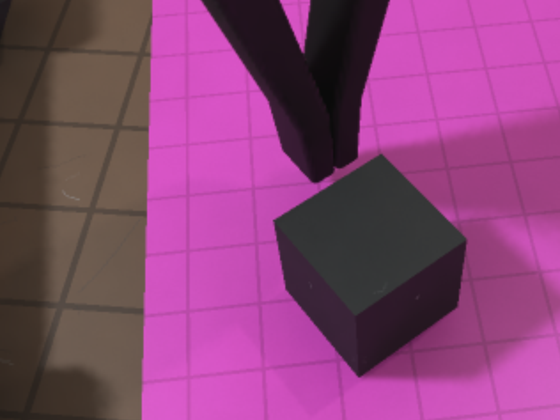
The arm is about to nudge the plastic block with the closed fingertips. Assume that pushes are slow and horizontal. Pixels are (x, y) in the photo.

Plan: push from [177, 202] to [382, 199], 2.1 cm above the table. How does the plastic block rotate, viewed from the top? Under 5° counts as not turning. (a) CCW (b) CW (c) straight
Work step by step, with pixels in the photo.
In the photo, it goes mostly right.
The center of mass is at [370, 266]. Projected to the push's height, it's at [369, 252].
The push's line passes above the center of mass.
Pushing right, above the center of mass, turns it clockwise.
Answer: b
